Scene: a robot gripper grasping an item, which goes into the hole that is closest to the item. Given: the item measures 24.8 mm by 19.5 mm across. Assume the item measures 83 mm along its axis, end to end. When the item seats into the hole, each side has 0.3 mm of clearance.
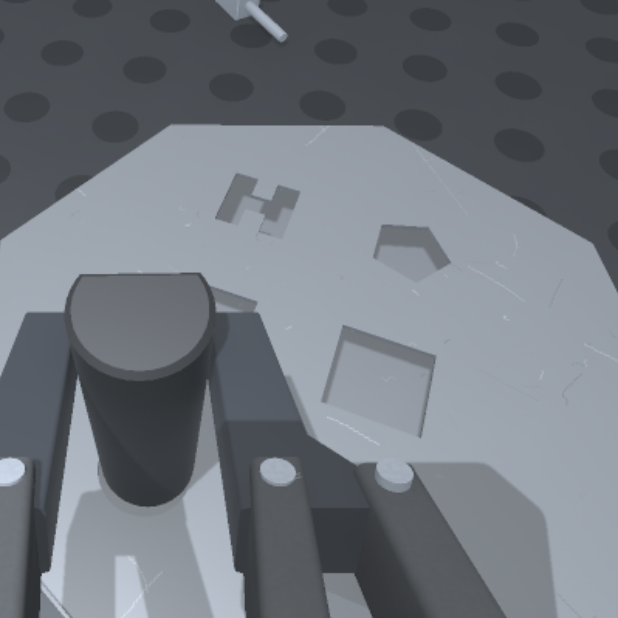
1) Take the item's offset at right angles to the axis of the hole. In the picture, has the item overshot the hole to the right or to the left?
It has overshot to the right.

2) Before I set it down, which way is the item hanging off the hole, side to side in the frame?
Right

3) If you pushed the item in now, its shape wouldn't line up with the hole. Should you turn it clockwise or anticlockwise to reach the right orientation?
Turn it clockwise.

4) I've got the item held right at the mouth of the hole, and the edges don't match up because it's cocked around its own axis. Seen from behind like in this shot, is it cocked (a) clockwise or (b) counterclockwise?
b

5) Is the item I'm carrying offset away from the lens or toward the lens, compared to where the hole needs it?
It's offset away from the lens.

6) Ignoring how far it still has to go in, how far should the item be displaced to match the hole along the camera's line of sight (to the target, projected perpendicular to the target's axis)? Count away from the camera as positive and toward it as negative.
-1 mm

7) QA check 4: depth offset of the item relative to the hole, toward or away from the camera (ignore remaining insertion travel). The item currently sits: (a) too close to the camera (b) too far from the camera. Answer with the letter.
b

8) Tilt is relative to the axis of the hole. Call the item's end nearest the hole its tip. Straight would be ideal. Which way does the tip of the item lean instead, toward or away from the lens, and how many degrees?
Away from the lens, 4.5°

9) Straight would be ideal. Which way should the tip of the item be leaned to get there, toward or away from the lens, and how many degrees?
Toward the lens, 4.5°
